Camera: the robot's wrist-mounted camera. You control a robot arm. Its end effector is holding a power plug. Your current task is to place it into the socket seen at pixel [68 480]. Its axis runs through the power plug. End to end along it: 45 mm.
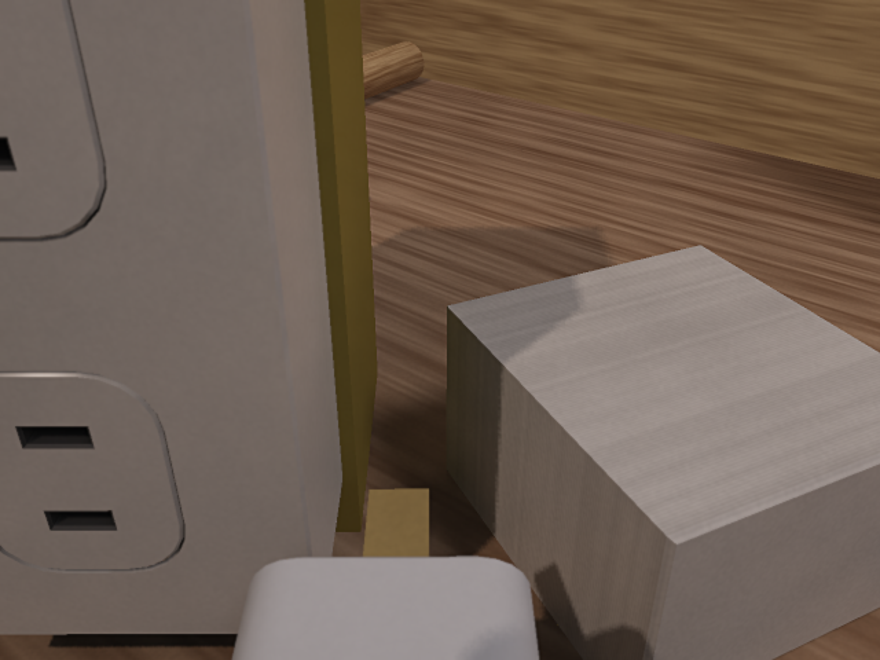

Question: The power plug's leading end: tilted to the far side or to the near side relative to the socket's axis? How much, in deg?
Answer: 0°
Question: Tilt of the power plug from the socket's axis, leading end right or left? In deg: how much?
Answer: 0°
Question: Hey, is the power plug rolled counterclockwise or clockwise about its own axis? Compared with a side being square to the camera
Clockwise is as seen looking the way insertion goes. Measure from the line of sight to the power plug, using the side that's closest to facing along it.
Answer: Counterclockwise
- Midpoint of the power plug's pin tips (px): (401,534)
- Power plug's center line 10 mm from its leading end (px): (397,608)
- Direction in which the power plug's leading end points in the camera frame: [0.00, -0.53, 0.85]
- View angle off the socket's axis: 47°
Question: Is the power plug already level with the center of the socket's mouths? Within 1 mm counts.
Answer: No
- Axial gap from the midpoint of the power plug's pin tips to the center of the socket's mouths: 6.8 mm
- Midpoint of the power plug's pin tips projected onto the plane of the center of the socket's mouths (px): (403,492)
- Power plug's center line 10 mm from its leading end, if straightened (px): (397,608)
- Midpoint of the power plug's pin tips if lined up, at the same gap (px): (45,523)
